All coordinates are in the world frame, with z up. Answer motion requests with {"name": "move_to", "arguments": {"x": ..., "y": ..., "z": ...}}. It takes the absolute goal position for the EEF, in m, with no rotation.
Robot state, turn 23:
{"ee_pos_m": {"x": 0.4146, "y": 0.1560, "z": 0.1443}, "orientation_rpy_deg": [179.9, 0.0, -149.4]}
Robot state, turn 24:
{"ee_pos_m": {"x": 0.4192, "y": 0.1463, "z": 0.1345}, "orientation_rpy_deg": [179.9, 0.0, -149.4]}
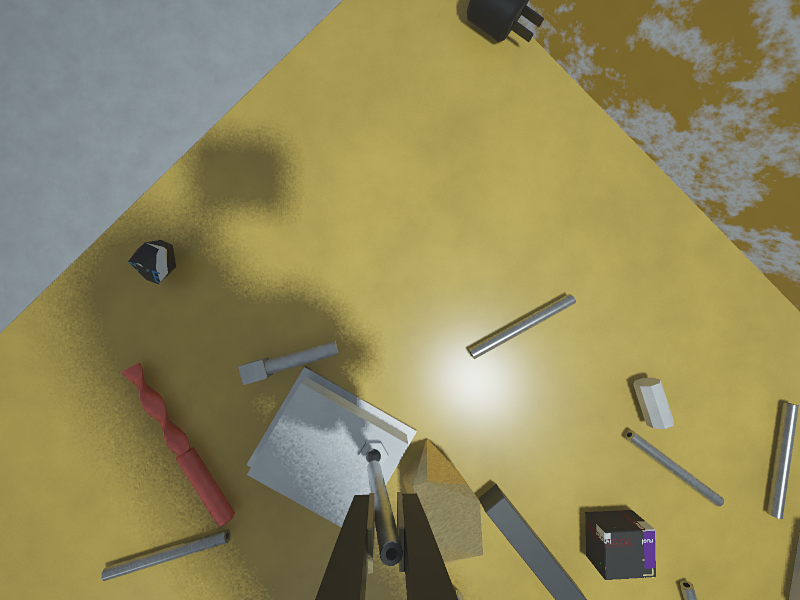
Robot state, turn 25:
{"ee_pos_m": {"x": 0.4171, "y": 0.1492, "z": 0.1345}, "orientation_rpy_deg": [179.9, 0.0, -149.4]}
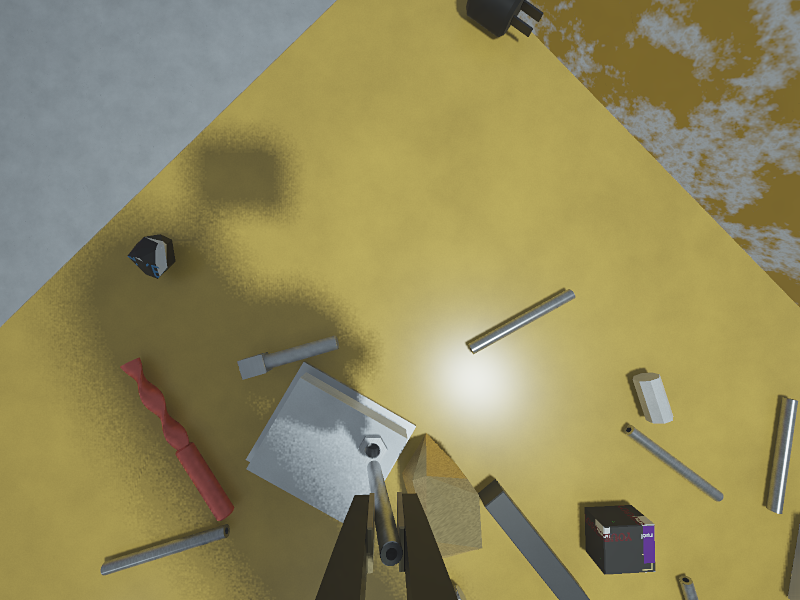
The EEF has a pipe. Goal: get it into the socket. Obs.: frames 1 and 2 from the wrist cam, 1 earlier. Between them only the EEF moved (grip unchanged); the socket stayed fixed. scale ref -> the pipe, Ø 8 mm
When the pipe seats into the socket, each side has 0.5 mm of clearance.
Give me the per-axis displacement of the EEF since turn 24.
{"x": -0.0021, "y": 0.0029, "z": 0.0000}

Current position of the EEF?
{"x": 0.4171, "y": 0.1492, "z": 0.1345}

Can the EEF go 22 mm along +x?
{"name": "move_to", "arguments": {"x": 0.4391, "y": 0.1492, "z": 0.1345}}
